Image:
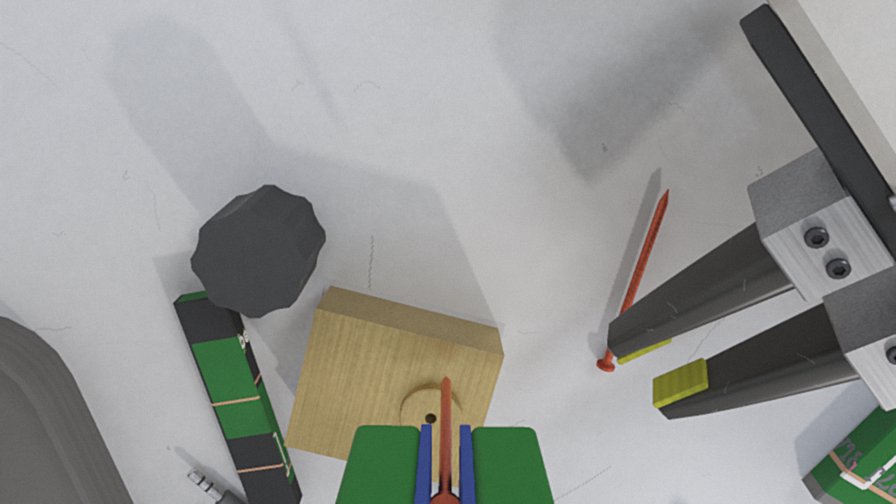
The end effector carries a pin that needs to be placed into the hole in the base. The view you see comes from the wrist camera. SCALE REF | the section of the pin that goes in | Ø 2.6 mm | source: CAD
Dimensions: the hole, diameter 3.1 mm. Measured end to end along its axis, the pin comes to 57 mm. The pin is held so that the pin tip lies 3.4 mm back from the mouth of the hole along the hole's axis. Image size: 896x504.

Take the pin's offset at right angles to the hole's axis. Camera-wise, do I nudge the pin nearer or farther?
farther
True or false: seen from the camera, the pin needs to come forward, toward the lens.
False
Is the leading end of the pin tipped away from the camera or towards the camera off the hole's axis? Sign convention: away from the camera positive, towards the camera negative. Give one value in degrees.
0
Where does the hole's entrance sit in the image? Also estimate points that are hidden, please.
[430, 418]
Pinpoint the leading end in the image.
[446, 376]
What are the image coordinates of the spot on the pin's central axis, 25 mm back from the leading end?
[445, 422]
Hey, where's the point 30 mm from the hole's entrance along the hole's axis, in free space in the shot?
[427, 481]
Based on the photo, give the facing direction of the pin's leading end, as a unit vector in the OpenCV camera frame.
[0.01, -0.22, 0.98]
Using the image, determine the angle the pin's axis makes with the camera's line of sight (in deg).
23
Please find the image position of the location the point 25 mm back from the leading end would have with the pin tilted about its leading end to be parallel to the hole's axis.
[446, 421]
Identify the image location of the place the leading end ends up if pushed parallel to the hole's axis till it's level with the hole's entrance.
[446, 371]
